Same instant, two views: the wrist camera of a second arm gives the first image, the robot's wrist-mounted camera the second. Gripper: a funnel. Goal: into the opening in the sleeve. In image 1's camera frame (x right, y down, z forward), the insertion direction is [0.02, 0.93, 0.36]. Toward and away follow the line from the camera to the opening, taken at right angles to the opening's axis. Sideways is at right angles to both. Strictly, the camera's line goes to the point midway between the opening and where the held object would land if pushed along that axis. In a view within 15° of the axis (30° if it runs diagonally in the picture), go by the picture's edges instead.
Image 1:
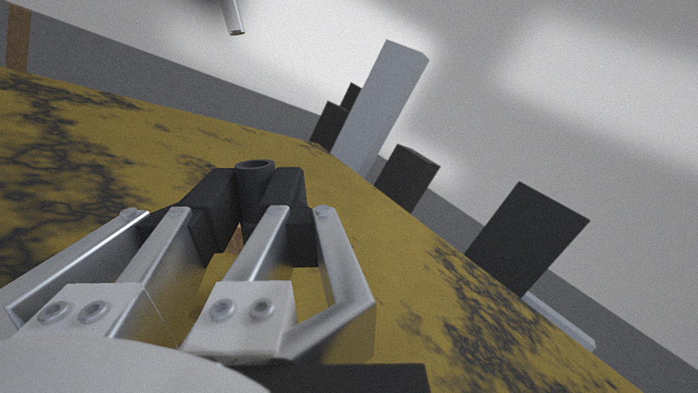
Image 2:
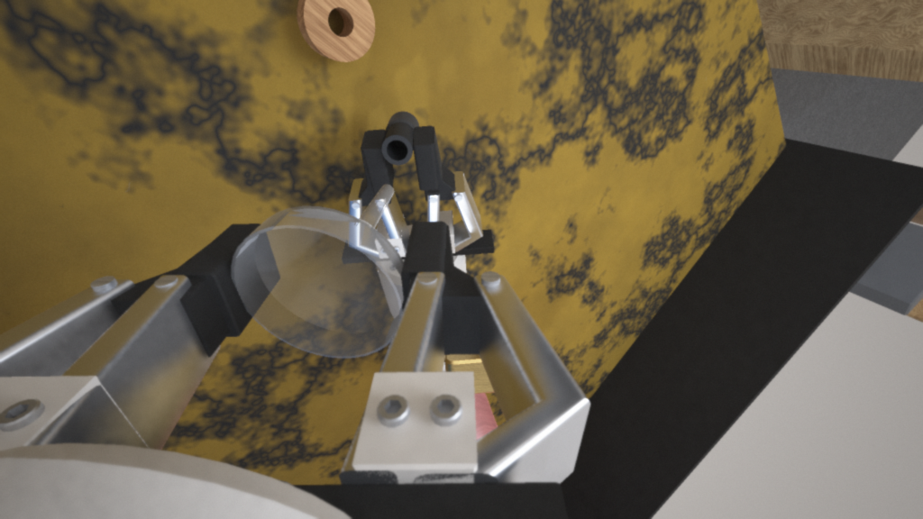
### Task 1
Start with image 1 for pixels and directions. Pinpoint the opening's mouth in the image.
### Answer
(254, 163)
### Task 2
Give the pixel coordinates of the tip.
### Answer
(237, 33)
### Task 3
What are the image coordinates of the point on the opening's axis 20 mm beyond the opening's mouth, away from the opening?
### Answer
(247, 113)
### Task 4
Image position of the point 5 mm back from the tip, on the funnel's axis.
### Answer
(232, 17)
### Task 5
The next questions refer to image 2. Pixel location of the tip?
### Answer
(387, 190)
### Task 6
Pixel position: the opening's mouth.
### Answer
(397, 150)
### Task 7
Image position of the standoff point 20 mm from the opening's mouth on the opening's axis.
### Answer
(393, 164)
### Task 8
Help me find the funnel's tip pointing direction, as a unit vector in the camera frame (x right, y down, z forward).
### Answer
[0.12, -0.58, 0.81]
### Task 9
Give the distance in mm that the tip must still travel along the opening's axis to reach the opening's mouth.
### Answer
47 mm
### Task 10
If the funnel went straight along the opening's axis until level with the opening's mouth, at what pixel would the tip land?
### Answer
(398, 152)
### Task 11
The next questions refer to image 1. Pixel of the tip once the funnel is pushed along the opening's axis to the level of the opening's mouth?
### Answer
(255, 164)
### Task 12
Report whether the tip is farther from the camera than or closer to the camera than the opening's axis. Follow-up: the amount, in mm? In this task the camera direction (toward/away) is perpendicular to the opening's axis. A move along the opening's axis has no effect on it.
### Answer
Closer, 1 mm
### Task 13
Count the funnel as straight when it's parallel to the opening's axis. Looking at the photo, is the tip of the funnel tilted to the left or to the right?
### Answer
To the right.
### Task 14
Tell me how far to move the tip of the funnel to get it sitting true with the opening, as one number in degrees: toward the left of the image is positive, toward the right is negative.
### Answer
8.4°
